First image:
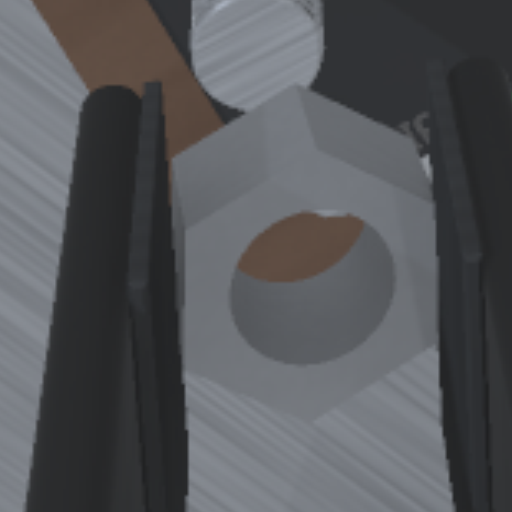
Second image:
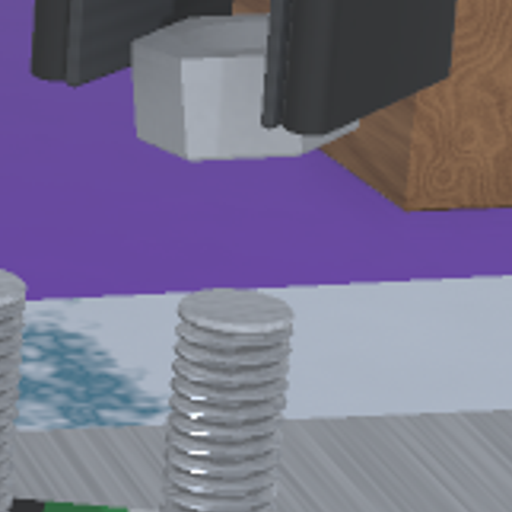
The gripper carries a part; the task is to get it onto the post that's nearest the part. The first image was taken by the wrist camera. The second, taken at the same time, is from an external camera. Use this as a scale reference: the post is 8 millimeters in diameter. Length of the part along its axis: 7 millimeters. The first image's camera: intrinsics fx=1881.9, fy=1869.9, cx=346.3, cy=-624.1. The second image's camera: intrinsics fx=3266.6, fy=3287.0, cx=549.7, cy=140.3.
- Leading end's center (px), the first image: [290, 210]
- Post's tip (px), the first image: [256, 54]
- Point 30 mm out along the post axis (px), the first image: [256, 432]
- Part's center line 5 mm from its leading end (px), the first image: [307, 266]
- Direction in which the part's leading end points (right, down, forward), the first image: [-0.19, -0.14, 0.97]
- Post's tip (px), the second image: [236, 306]
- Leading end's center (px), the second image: [248, 135]
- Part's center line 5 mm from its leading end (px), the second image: [243, 61]
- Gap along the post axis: 10.9 mm
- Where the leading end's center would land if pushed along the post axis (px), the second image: [234, 290]
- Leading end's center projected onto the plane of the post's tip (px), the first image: [287, 95]
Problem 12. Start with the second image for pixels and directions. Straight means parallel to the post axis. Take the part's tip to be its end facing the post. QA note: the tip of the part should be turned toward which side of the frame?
Left
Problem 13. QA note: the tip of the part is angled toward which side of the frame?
Right
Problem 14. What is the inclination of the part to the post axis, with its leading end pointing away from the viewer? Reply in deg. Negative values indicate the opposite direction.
-2
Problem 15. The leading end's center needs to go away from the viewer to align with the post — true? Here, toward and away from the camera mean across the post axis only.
No
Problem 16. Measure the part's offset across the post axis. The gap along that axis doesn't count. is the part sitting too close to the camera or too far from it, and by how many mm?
too far from the camera, 3.2 mm
